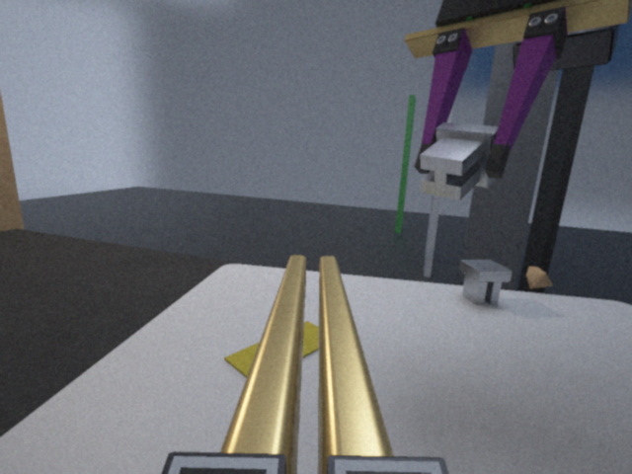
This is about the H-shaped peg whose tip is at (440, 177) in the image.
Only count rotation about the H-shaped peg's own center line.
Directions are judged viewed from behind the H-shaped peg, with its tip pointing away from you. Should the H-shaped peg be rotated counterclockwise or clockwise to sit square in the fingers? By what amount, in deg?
5° clockwise

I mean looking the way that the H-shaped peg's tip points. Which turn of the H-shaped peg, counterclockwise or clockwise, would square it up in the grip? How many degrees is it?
5° clockwise
